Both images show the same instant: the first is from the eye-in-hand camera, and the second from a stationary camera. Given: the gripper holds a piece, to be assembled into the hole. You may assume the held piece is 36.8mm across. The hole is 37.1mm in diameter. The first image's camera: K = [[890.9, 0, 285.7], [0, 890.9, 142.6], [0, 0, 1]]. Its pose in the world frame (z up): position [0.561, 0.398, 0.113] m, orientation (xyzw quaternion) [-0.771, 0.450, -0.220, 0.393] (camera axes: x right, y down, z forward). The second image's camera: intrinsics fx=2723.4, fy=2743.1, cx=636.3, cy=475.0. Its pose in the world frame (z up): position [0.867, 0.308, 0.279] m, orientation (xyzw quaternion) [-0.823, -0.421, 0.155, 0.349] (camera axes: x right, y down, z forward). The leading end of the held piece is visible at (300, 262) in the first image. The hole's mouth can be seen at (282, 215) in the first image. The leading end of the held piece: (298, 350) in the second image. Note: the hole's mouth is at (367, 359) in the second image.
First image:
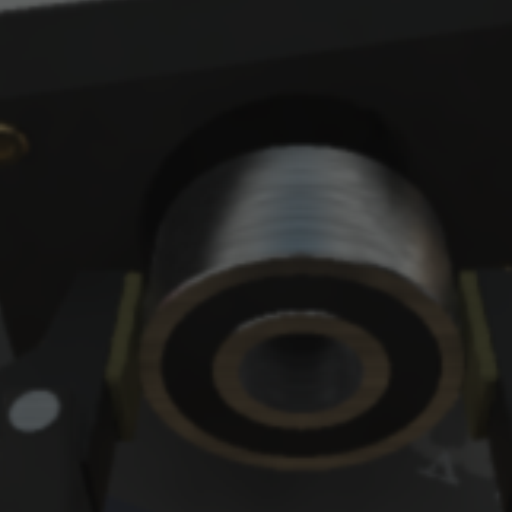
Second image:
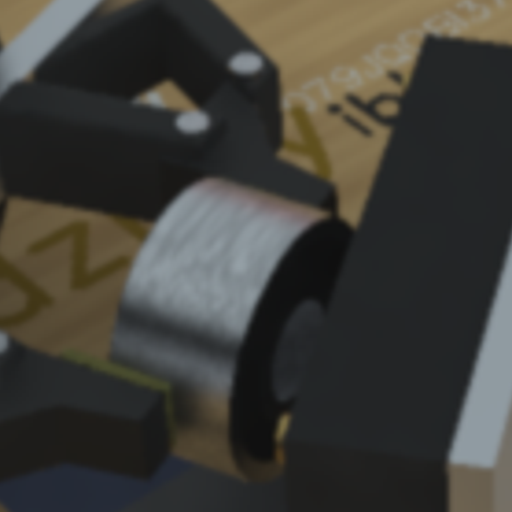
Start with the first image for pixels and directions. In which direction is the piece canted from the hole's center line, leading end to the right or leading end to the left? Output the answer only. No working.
Right
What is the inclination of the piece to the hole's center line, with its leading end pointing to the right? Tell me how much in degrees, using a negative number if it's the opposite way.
14.5
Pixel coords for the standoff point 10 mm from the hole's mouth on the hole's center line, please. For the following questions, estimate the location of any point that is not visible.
(301, 265)
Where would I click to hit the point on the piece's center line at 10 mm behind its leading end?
(300, 321)
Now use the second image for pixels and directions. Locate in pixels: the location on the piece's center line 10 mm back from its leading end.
(231, 327)
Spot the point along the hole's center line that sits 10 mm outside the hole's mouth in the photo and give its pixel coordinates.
(293, 349)
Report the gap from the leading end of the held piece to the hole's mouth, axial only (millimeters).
9.4 mm
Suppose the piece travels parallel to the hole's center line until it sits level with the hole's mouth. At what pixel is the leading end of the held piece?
(367, 359)
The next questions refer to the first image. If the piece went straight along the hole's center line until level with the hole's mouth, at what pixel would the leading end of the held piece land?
(282, 215)
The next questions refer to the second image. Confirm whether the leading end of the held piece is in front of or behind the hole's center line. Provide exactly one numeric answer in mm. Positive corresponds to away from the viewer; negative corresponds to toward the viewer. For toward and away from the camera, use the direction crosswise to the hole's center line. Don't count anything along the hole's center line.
0.0
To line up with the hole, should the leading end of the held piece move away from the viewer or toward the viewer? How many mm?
0.0 mm
